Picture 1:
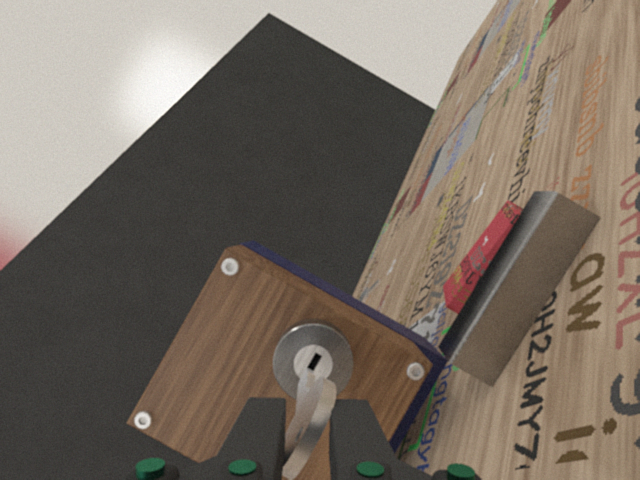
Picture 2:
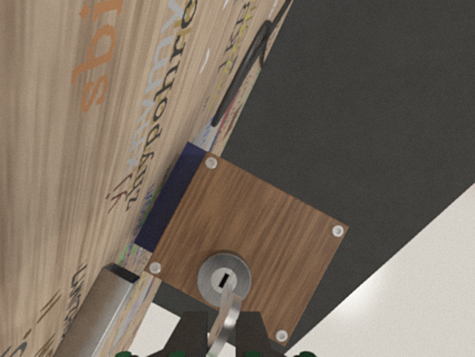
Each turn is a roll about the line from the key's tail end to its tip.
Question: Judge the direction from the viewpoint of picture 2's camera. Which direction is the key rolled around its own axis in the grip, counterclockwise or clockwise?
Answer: Clockwise
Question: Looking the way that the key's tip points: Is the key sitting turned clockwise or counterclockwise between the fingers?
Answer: Clockwise
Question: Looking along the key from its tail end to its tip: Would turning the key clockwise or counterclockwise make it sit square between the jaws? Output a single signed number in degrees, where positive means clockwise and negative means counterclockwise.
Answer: -28
